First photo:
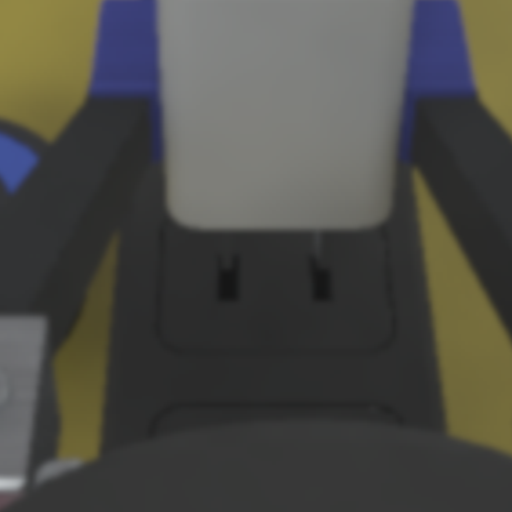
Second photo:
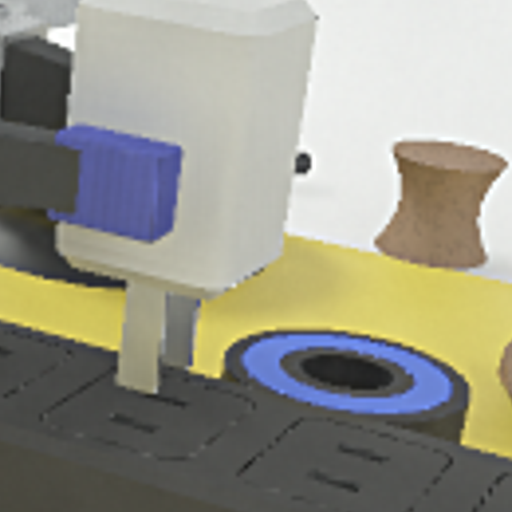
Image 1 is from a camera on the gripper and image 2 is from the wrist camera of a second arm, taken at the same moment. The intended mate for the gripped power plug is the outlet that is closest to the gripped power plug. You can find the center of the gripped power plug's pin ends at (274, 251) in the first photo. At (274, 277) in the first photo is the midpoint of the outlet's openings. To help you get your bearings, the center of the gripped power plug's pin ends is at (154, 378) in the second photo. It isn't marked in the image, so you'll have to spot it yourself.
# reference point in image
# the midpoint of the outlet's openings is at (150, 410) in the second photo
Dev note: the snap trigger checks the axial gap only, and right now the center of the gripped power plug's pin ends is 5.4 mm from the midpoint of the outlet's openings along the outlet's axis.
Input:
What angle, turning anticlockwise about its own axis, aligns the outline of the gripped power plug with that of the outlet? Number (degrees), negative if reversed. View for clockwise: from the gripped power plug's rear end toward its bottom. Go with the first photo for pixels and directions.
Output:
0
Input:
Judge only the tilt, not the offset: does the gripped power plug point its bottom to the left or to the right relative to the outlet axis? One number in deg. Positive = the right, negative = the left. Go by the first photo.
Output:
0
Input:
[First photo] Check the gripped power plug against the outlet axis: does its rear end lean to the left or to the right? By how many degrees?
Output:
0°
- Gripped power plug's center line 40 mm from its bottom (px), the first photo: (281, 19)
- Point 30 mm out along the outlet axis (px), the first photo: (278, 117)
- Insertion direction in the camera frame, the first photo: [0.00, 0.75, 0.66]
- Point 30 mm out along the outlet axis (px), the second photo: (173, 220)
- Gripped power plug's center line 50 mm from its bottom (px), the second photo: (196, 42)
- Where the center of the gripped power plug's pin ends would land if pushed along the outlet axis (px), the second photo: (150, 410)
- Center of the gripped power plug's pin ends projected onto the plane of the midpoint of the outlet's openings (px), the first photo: (274, 277)
